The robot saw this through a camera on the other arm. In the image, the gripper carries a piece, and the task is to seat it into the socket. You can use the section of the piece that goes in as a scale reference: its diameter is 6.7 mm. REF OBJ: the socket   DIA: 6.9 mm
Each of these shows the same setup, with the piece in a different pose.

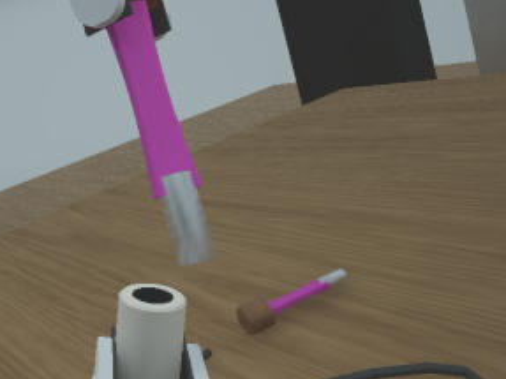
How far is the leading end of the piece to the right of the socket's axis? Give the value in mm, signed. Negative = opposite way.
7.0
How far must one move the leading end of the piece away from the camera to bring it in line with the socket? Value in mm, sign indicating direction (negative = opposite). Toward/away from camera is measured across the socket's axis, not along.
-6.0
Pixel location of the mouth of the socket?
(152, 295)
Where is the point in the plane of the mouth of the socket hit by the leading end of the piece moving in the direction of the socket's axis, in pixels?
(196, 287)

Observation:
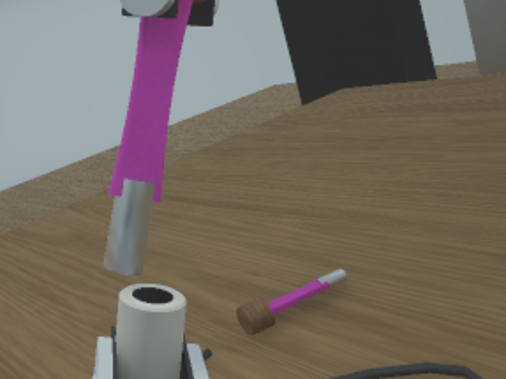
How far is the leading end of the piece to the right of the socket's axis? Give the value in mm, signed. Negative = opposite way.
-5.3
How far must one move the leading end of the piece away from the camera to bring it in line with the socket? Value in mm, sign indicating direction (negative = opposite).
-2.5
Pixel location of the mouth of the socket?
(152, 295)
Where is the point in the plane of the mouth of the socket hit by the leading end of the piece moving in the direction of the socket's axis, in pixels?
(121, 286)

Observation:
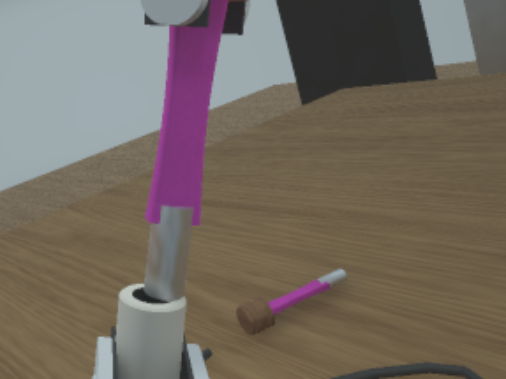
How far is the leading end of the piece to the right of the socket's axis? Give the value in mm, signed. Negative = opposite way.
1.7
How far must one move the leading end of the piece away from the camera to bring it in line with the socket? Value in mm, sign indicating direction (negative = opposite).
-0.9
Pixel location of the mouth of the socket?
(152, 295)
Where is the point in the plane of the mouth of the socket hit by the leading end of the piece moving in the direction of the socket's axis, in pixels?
(163, 294)

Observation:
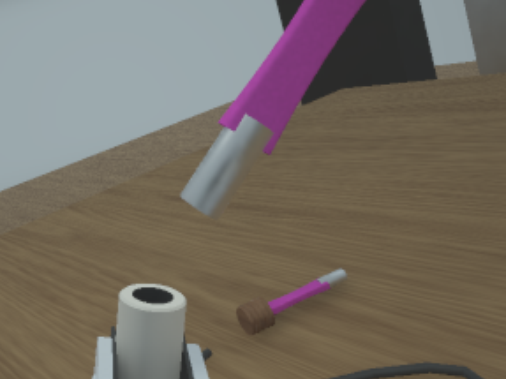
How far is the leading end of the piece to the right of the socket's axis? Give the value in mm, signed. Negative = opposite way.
5.9
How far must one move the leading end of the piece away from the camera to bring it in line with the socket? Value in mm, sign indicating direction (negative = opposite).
6.7
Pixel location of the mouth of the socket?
(152, 295)
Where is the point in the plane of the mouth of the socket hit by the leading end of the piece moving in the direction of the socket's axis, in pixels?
(188, 317)

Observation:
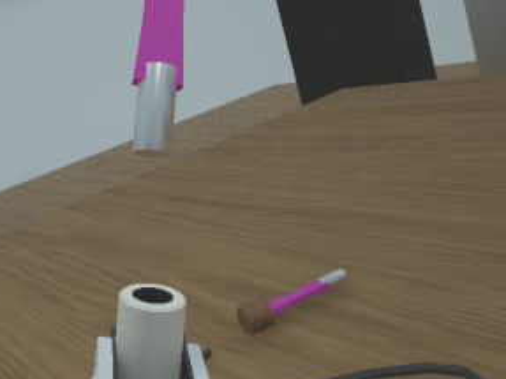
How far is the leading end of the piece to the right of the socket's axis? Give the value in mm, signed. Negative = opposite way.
-2.1
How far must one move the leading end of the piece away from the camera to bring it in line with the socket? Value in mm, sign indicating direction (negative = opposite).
-5.0
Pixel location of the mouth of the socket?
(152, 295)
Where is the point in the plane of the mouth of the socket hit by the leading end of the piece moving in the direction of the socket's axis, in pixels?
(141, 282)
